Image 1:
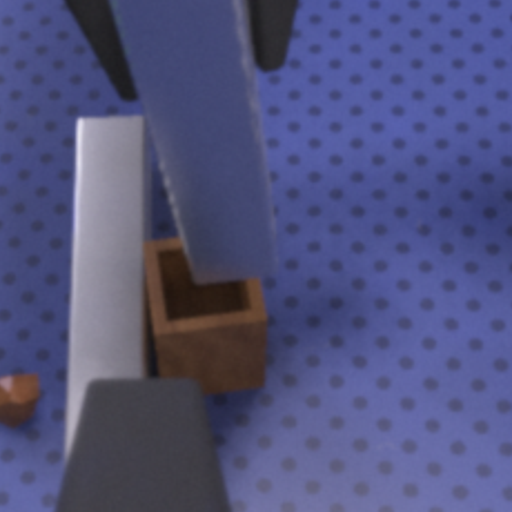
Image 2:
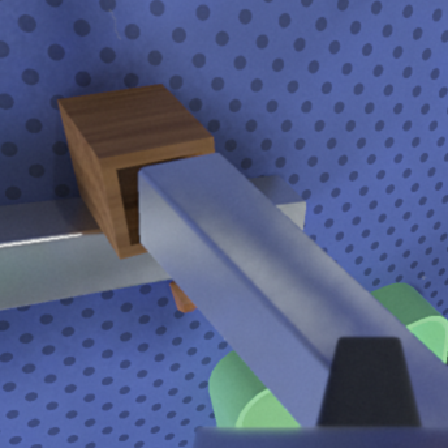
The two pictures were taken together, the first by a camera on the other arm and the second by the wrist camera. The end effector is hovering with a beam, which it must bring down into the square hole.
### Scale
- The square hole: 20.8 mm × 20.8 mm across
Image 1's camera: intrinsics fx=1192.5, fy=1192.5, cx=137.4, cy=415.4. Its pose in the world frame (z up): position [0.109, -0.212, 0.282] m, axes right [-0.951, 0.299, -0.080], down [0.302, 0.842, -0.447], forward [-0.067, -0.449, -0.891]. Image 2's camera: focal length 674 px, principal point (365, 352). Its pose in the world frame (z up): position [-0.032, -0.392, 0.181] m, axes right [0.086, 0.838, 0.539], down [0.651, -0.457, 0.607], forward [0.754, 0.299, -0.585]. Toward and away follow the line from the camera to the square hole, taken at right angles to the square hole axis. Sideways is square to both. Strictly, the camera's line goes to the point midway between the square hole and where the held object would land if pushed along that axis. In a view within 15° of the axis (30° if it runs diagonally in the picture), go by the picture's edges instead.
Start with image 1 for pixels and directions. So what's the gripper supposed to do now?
Swing the beam's tail end 5 deg right and 8 deg away from the camera, pivoting on its tip. Twist it 5 deg counterclockwise, as seen from its tail end. Shift the beam 7.5 mm left and 1.5 mm toward the camera. Then guide it straight in.

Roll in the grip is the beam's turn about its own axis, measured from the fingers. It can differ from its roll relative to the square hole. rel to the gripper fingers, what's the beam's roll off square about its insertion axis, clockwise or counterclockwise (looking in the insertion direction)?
clockwise

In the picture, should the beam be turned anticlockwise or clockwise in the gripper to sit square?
anticlockwise
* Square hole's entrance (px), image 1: (203, 280)
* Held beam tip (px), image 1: (233, 241)
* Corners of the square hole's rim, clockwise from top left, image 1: (156, 251), (239, 239), (252, 310), (166, 321)
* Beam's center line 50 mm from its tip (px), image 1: (209, 127)
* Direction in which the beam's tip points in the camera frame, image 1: [0.17, 0.31, 0.94]
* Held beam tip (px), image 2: (180, 199)
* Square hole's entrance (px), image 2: (165, 199)
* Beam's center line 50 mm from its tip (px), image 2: (313, 336)
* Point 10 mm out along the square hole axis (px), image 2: (181, 219)
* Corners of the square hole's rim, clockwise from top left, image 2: (115, 169), (202, 151), (209, 225), (130, 245)
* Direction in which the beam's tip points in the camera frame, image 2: [-0.64, -0.63, 0.45]
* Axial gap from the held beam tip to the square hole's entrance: 13.7 mm
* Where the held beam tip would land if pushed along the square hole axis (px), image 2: (159, 171)
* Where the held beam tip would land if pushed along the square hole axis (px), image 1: (233, 273)

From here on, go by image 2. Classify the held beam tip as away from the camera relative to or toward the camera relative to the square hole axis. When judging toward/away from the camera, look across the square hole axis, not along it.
Toward

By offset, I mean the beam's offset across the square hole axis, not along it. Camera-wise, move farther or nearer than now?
Farther
